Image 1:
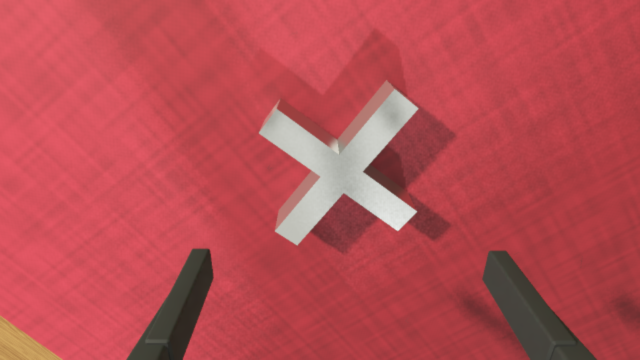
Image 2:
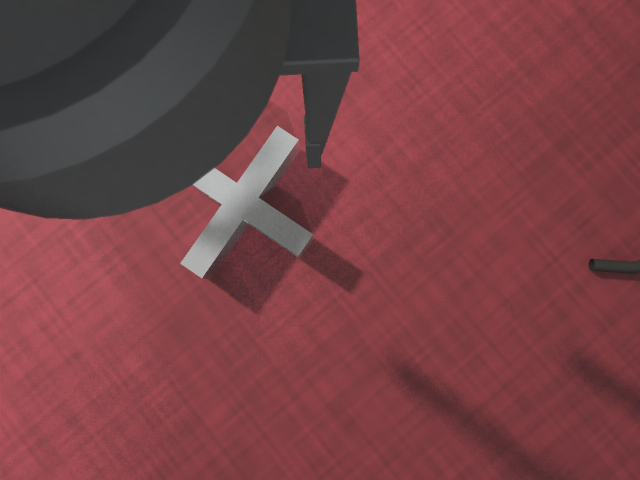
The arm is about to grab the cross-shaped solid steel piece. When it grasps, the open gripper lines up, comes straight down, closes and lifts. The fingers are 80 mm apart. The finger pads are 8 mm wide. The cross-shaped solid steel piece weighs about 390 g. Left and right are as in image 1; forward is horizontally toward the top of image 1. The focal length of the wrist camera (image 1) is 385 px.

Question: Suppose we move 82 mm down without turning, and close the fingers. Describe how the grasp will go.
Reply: It's held firmly, and lifts cleanly.
